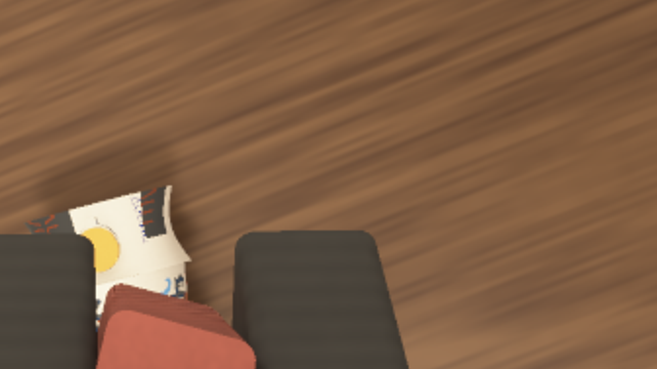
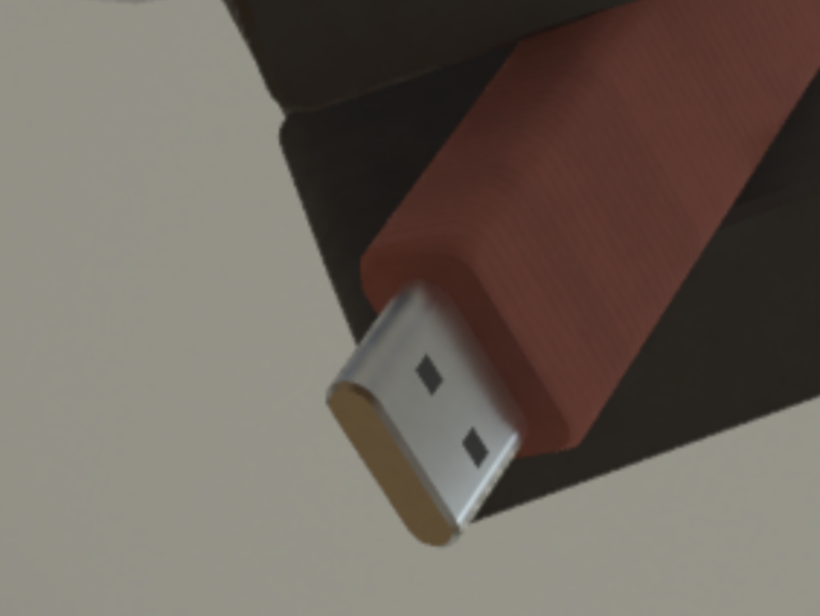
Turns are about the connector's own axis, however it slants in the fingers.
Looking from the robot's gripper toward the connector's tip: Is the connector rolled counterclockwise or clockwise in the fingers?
Clockwise

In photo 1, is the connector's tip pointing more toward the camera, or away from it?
Away
